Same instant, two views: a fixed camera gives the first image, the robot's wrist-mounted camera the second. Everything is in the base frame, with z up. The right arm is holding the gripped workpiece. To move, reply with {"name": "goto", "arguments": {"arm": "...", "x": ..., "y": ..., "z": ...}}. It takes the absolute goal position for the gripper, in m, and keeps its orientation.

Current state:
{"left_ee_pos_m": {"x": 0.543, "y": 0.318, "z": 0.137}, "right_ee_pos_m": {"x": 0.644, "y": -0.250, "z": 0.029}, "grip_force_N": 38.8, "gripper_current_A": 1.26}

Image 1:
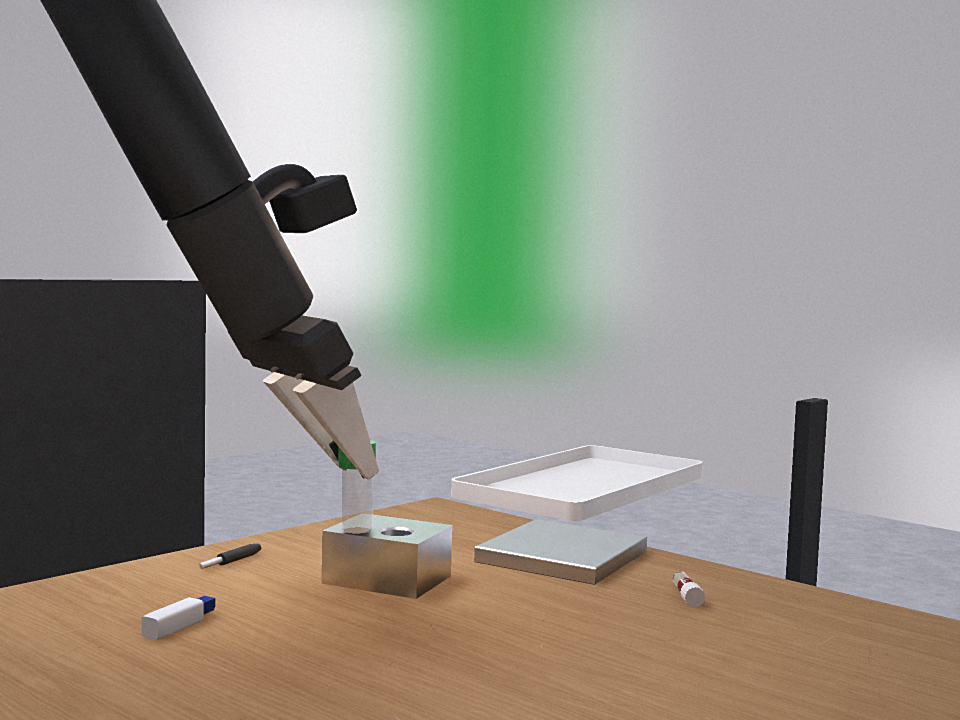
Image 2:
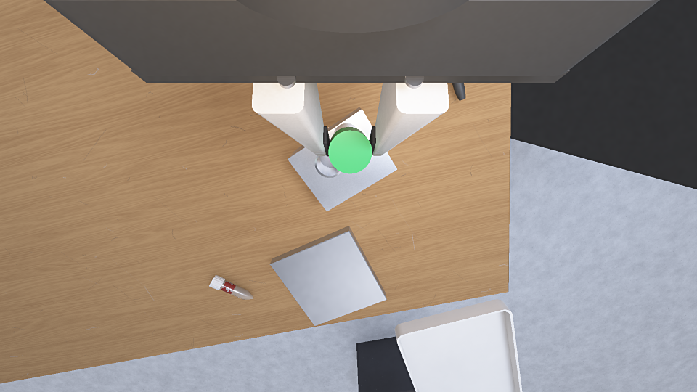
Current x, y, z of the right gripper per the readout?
{"x": 0.644, "y": -0.250, "z": 0.029}
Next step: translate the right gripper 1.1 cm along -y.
{"name": "goto", "arguments": {"arm": "right", "x": 0.644, "y": -0.261, "z": 0.029}}
